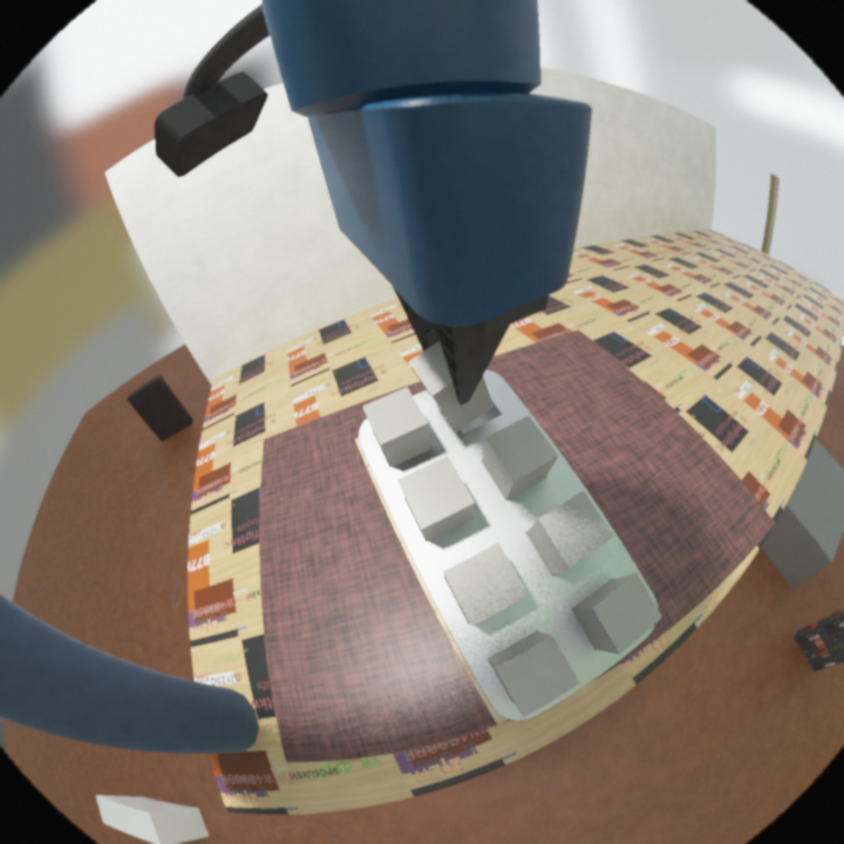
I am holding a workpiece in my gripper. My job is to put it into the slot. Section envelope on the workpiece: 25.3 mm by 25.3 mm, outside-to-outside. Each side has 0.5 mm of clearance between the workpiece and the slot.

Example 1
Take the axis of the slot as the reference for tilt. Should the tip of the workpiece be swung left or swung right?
It should be swung left.
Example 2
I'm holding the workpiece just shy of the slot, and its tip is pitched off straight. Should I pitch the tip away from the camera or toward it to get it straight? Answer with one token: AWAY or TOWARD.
TOWARD
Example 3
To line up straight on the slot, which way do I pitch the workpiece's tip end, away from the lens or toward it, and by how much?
Toward the lens, 6.6°
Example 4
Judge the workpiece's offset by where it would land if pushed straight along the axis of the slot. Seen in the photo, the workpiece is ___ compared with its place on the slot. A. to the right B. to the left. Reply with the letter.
B
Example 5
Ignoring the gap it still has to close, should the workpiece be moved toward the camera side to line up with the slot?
No
